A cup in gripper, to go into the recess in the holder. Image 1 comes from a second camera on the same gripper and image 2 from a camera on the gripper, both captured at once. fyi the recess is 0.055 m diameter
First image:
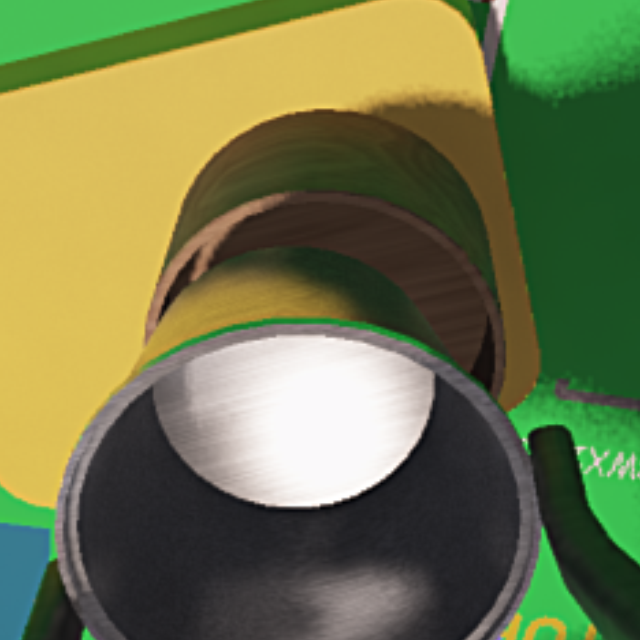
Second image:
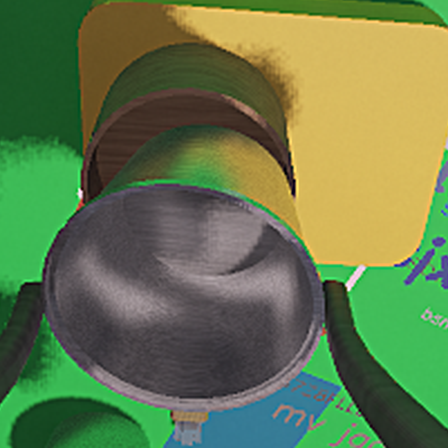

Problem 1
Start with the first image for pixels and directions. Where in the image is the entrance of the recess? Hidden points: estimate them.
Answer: [325, 364]
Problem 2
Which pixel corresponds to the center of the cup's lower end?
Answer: [294, 385]
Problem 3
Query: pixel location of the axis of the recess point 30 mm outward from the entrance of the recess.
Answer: [319, 465]
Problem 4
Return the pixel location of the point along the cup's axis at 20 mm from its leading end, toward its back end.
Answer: [298, 447]
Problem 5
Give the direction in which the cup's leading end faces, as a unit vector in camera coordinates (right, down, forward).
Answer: [-0.10, -0.56, 0.83]
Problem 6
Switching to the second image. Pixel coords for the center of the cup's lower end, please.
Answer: [205, 205]
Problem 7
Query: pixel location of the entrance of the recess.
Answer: [188, 193]
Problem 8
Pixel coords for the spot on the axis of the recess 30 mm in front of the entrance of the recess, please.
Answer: [183, 251]
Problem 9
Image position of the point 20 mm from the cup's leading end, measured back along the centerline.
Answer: [196, 246]
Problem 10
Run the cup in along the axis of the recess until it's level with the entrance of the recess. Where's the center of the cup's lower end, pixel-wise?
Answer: [206, 196]
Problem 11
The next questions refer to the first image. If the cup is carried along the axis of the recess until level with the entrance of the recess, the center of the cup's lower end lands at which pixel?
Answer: [296, 368]
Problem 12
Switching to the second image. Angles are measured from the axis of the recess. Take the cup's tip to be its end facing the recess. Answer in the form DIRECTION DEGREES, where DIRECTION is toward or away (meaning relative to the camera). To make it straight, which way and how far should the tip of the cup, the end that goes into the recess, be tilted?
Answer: away 2
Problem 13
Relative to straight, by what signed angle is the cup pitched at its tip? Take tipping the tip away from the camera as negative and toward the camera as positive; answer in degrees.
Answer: +2°
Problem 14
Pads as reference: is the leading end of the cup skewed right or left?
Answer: Right
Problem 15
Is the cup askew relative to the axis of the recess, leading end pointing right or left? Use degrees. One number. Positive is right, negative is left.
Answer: 5
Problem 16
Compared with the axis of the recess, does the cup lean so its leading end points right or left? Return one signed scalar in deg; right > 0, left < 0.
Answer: 5
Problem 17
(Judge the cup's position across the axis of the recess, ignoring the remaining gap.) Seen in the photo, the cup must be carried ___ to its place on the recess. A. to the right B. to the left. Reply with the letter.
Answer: B
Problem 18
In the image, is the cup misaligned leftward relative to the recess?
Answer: No
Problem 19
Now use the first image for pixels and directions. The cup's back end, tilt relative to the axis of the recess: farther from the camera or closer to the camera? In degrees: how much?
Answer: 3 degrees closer
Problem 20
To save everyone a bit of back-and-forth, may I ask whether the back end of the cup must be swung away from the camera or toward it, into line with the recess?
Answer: Away
